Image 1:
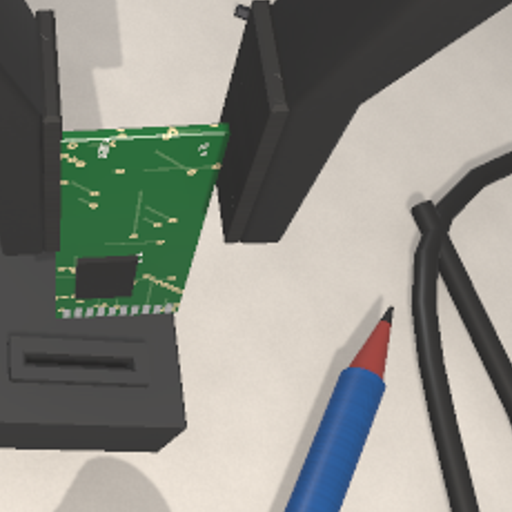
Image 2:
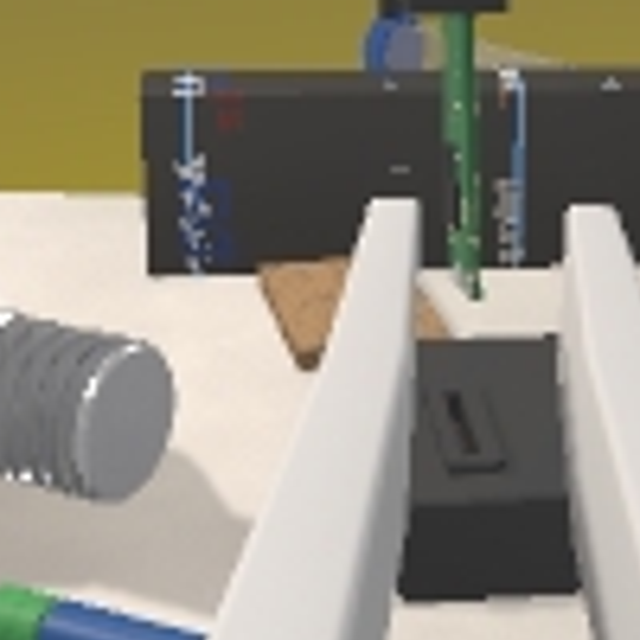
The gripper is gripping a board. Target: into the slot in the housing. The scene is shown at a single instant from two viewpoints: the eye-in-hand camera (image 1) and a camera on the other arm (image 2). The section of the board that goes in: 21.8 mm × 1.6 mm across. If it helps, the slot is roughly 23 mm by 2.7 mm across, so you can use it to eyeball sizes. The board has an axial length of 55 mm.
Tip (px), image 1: (116, 311)
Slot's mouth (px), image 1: (81, 360)
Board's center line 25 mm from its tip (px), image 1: (126, 245)
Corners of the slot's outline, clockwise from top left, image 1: (25, 351), (134, 356), (135, 369), (25, 364)
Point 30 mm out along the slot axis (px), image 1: (129, 295)
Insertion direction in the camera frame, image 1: [-0.24, 0.40, 0.89]
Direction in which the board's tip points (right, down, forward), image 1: [0.02, 0.39, 0.92]
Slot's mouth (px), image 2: (462, 421)
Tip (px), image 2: (465, 291)
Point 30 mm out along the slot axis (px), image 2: (466, 250)
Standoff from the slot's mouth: 22.9 mm
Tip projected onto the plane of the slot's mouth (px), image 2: (462, 420)
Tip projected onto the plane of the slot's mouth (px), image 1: (80, 359)
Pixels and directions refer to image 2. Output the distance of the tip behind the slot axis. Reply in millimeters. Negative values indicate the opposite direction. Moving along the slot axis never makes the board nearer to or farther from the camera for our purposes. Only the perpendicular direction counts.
0.2
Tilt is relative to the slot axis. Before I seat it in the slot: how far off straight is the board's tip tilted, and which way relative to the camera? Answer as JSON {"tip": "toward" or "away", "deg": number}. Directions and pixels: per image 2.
{"tip": "toward", "deg": 15}
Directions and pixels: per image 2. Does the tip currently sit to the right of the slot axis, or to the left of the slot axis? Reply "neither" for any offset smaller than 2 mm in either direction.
neither
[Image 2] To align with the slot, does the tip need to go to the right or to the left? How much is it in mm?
0.1 mm left
